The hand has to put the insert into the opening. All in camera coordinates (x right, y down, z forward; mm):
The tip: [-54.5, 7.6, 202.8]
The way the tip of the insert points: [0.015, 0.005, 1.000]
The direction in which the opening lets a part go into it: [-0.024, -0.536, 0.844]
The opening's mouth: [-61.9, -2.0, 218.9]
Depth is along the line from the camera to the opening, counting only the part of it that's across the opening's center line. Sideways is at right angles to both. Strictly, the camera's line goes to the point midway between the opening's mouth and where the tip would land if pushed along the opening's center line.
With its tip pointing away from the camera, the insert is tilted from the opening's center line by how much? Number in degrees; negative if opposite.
29
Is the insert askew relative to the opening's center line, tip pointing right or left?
right
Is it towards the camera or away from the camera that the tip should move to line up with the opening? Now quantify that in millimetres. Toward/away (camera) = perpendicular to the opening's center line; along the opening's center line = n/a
3.4 mm away
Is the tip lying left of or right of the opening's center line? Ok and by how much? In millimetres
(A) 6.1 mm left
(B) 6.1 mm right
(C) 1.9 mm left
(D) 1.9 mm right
B
